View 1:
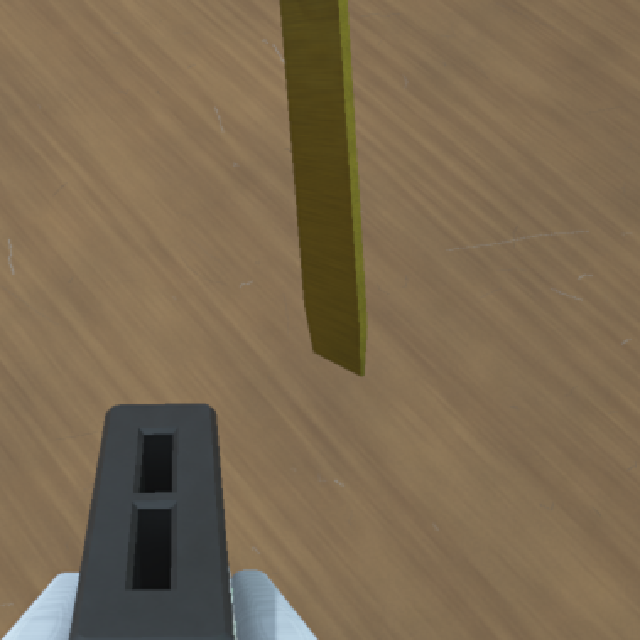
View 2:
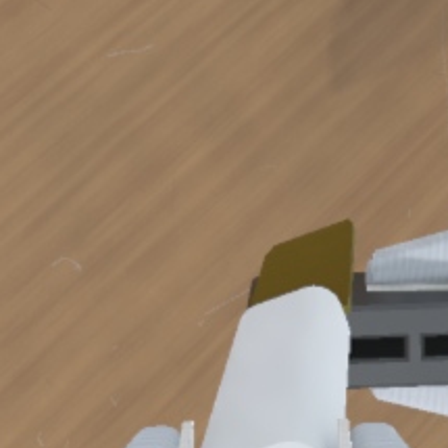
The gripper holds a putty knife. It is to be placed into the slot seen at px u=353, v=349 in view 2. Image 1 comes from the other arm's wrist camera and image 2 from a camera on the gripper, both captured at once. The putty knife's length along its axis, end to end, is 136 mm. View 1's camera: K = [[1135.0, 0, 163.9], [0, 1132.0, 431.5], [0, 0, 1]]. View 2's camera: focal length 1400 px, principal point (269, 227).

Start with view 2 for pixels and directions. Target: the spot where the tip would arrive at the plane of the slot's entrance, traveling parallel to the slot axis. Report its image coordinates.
(311, 225)
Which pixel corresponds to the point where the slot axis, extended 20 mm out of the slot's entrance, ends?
(357, 371)
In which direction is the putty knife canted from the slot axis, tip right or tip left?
Right
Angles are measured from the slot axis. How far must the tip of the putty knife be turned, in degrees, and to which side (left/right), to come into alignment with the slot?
3 degrees, left
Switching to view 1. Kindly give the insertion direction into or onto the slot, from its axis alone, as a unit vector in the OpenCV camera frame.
[0.02, 0.92, 0.39]
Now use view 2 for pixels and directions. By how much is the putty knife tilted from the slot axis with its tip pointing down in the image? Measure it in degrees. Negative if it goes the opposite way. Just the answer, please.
-6
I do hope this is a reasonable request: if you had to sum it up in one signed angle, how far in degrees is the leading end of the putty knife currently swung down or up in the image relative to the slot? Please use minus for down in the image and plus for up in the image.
+6°
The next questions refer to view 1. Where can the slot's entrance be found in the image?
(156, 458)
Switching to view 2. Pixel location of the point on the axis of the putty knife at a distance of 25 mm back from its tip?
(306, 264)
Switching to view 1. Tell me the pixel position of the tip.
(337, 363)
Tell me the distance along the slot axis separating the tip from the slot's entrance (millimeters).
12 mm
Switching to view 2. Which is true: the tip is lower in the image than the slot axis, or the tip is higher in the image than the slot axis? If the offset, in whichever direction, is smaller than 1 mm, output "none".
Higher
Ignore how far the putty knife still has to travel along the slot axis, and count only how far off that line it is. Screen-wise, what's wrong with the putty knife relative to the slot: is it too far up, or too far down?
It's too far up on the screen.
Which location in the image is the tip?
(311, 233)
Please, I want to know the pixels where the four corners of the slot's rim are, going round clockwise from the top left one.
(301, 341), (405, 337), (405, 358), (302, 362)
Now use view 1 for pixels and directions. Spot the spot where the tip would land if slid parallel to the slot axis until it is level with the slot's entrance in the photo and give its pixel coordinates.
(334, 433)
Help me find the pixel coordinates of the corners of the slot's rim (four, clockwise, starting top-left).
(143, 429), (172, 429), (171, 490), (138, 490)
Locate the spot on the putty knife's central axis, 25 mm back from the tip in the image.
(326, 207)
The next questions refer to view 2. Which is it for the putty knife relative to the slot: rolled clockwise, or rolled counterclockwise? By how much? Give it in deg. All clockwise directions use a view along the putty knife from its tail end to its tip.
Counterclockwise, 19°
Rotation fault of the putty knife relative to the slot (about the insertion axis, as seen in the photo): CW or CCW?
CCW
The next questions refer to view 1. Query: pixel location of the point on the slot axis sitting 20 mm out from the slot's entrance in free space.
(153, 337)
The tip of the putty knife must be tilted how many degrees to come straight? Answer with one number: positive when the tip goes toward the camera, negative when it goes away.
-3°
